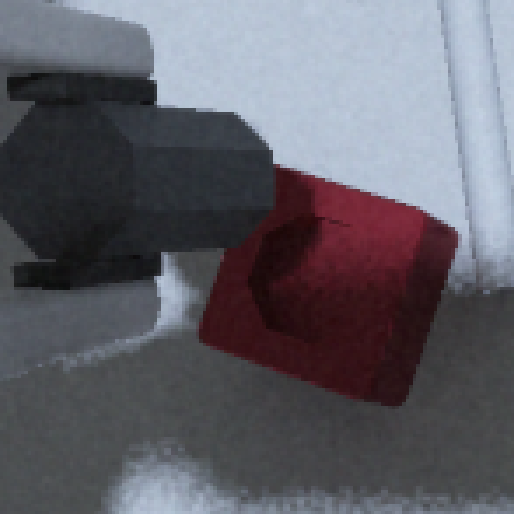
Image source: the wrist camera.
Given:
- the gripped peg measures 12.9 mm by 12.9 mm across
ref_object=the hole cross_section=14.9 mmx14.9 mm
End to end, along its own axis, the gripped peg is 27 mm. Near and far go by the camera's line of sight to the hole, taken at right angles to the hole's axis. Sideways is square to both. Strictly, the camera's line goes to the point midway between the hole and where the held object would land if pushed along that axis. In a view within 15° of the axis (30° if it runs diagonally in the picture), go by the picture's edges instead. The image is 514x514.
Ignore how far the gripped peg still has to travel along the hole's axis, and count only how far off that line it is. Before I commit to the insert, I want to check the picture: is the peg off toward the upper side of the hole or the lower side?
It's off toward the upper side in the picture.
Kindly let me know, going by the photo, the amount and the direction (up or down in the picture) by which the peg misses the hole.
Up, 5.6 mm
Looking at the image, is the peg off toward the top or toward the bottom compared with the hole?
It's off toward the top of the image.
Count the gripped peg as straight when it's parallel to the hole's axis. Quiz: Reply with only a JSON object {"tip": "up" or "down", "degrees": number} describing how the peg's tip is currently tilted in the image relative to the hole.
{"tip": "up", "degrees": 11}
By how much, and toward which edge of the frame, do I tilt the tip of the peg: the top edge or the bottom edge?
11° toward the bottom edge
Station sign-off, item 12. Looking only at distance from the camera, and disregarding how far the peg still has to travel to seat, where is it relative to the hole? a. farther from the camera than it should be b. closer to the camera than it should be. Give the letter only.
b
